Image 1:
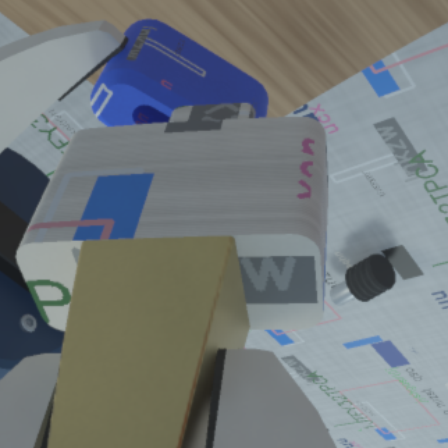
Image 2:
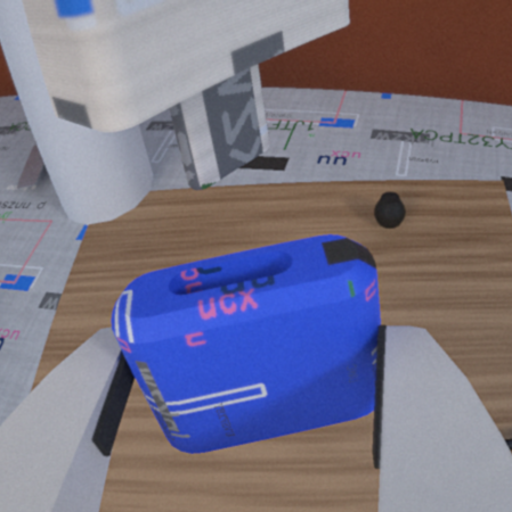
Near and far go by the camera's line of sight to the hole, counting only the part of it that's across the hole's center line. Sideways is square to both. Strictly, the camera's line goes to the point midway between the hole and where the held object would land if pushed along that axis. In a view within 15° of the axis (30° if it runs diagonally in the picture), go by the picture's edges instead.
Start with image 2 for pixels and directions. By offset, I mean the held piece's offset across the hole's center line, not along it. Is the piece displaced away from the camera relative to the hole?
Yes

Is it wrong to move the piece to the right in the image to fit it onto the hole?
Yes

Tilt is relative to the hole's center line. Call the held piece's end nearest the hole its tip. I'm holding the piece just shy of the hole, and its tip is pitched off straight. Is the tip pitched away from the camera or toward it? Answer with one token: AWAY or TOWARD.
AWAY

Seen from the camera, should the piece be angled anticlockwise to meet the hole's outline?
No
